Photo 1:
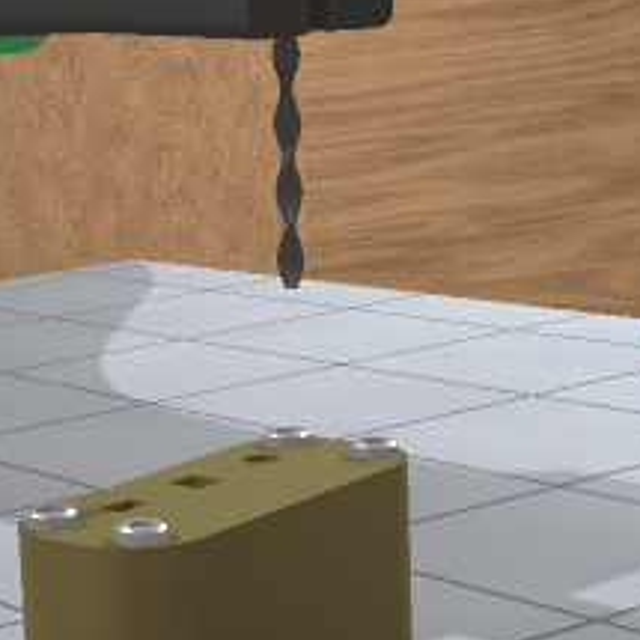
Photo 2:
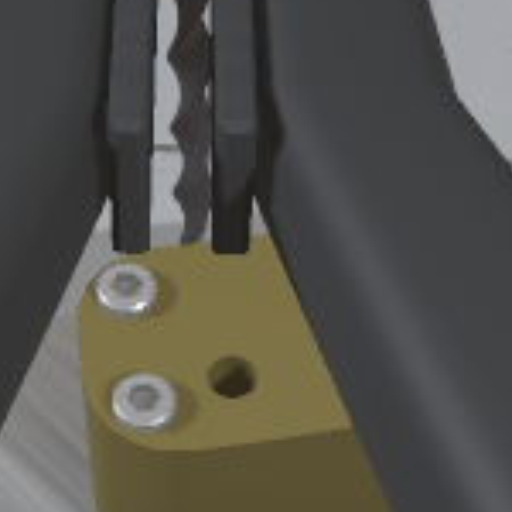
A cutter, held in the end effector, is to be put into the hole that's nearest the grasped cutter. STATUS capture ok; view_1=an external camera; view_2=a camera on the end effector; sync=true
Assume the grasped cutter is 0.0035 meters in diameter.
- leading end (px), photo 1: (291, 287)
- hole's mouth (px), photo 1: (261, 458)
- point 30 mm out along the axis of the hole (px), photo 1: (252, 229)
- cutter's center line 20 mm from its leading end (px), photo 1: (287, 131)
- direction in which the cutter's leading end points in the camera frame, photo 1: [0.06, 0.99, 0.15]
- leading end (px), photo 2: (193, 232)
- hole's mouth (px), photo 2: (232, 376)
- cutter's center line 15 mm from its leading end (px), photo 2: (190, 126)
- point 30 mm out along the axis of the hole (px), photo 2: (244, 201)
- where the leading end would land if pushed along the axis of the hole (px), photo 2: (190, 356)
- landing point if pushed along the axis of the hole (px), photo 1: (297, 455)
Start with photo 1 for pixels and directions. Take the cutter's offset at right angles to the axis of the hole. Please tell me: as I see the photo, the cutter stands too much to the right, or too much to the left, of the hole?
Too much to the right
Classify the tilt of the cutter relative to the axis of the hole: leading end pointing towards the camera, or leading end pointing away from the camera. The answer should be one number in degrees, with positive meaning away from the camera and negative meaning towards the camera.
-1
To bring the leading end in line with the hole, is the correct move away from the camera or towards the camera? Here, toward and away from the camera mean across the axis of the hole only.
towards
